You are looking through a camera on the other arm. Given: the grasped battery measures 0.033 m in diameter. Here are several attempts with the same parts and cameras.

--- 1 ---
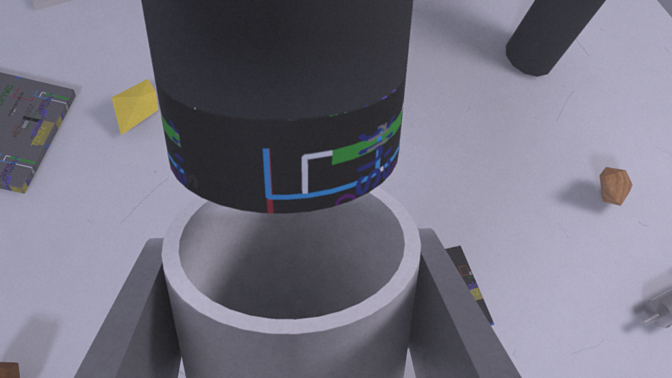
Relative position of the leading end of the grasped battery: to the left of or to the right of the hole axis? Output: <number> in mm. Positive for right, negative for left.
-1

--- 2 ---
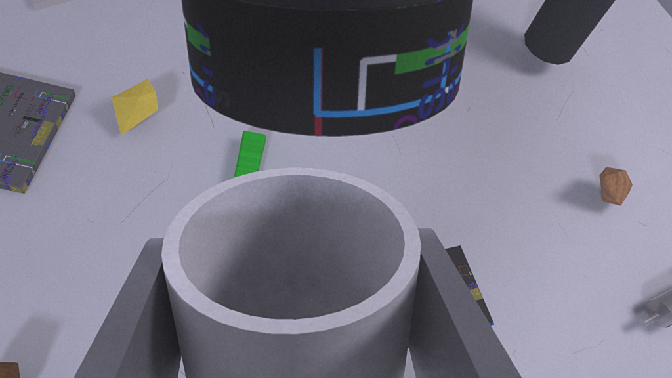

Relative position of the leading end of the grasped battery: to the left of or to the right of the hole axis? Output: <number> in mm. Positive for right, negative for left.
+5

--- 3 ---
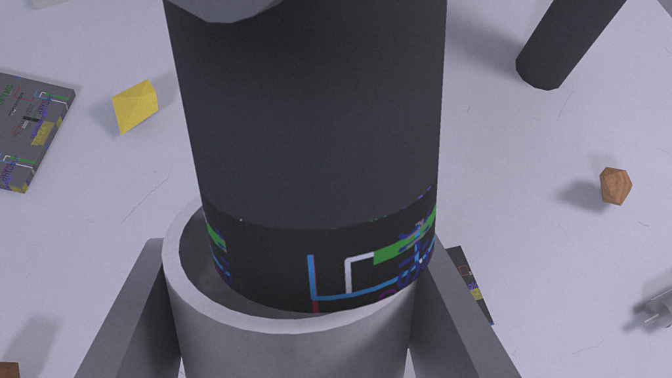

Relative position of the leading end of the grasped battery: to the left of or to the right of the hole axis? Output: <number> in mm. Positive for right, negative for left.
+5

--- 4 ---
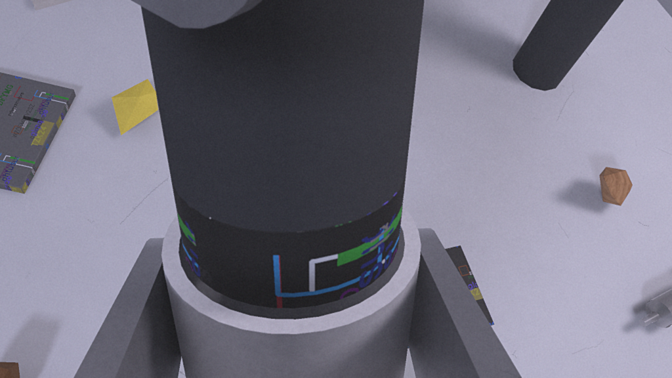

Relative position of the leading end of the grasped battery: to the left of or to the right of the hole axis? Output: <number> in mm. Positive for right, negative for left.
0

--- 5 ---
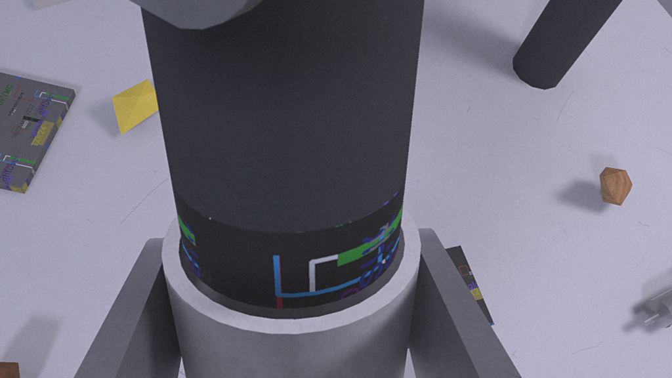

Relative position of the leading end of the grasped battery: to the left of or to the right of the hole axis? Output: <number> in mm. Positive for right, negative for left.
0

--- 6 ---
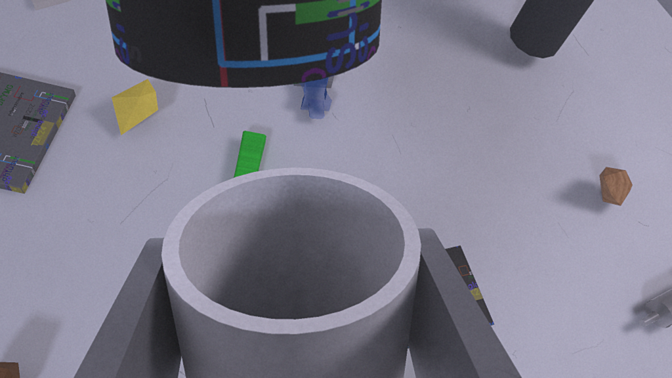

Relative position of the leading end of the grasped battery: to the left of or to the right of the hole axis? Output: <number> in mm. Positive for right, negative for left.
-5

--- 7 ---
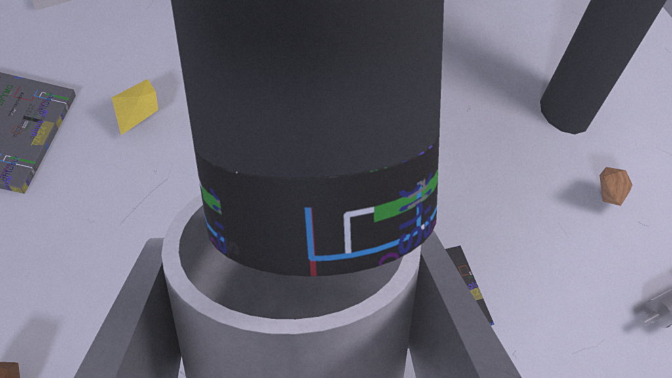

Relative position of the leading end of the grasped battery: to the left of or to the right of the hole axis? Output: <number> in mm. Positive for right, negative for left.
+4
